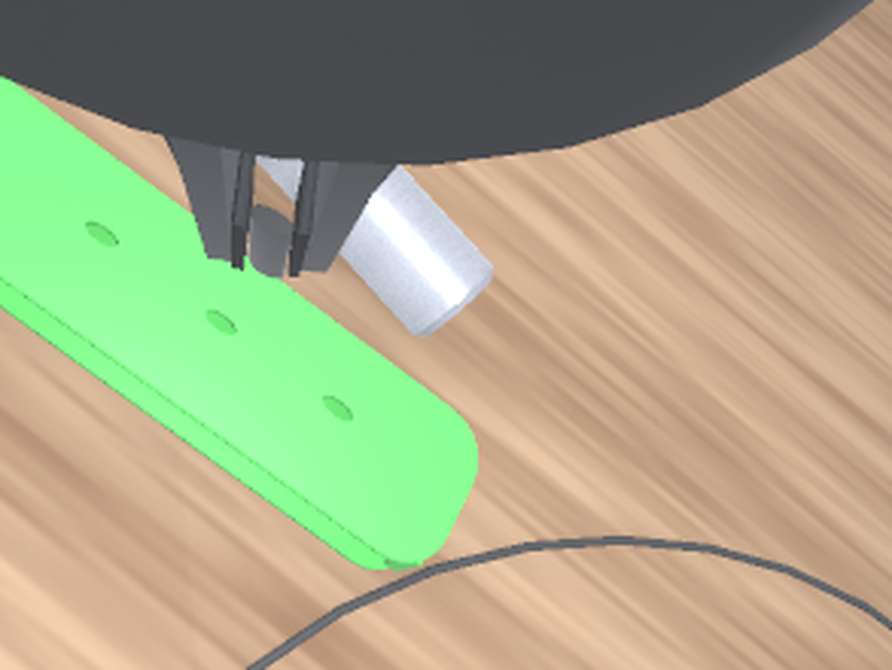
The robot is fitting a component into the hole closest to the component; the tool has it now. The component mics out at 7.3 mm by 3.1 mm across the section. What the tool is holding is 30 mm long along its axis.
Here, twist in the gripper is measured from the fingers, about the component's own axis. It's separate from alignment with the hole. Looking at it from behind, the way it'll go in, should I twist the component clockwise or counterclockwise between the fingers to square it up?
counterclockwise

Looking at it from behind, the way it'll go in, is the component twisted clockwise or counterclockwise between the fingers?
clockwise

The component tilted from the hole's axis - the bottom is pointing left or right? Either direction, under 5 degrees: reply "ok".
Right

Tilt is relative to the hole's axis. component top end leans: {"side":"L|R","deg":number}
{"side":"L","deg":17}

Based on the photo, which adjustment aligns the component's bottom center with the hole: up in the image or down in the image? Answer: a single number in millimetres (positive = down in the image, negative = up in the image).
0.0

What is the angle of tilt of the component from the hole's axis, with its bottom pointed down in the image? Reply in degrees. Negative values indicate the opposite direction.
-10

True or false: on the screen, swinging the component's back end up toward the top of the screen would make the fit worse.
False

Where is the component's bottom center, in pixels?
(266, 266)

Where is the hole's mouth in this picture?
(220, 322)

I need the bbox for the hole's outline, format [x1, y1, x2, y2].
[204, 308, 237, 335]

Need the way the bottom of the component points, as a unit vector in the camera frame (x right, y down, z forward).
[-0.04, 0.23, 0.97]

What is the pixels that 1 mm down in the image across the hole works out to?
4.5

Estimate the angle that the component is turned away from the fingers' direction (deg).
0 degrees

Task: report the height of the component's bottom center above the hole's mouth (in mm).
29.9 mm

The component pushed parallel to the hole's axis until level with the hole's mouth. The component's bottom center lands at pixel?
(219, 321)
